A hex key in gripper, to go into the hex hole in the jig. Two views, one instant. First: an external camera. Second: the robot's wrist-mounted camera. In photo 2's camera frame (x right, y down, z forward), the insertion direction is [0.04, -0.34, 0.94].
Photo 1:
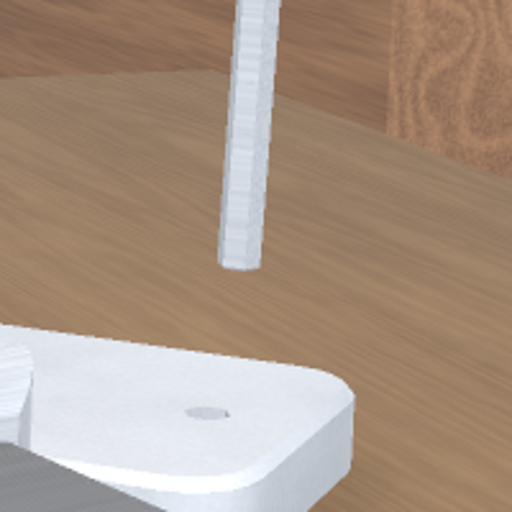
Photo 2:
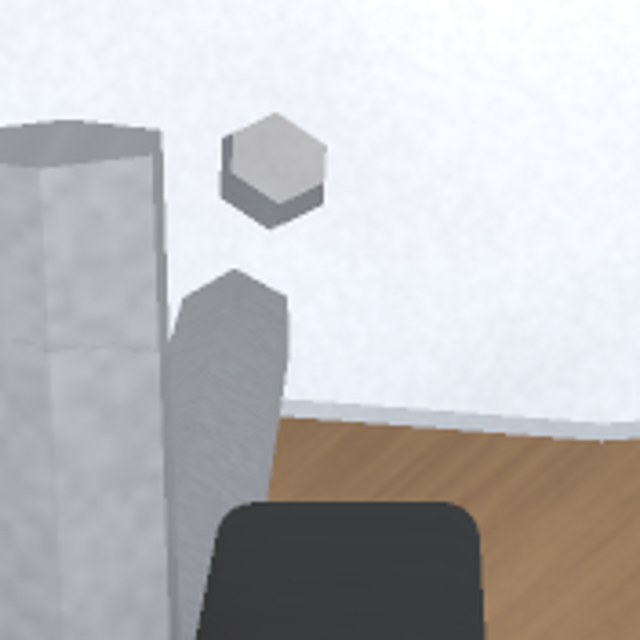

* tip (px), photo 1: (238, 266)
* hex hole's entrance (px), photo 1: (207, 413)
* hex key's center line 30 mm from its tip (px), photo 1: (254, 51)
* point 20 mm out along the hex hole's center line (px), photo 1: (213, 273)
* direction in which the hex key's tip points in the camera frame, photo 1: [-0.07, 0.99, 0.15]
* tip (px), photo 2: (236, 324)
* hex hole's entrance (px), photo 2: (272, 171)
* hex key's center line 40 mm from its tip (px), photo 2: (171, 612)
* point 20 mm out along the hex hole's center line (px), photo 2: (242, 250)
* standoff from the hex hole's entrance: 21 mm
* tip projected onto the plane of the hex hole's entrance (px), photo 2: (269, 232)
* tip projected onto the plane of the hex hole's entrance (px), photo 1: (231, 416)

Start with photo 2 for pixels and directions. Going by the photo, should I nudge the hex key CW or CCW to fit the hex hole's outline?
Nudge it 4° CW.

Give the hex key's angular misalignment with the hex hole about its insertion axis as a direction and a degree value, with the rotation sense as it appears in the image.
anticlockwise 4 deg

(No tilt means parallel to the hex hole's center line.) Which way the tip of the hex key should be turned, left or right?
It should be turned to the right.

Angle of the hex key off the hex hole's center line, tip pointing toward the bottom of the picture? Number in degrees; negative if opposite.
-1

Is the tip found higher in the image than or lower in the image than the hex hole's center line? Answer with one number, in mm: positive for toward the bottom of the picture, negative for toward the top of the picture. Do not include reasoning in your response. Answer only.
4

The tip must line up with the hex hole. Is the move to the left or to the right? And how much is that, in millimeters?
0 mm

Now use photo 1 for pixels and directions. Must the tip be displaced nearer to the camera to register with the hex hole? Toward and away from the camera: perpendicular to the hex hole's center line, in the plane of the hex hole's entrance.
no

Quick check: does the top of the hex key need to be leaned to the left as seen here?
Yes.

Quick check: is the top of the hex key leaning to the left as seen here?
No.
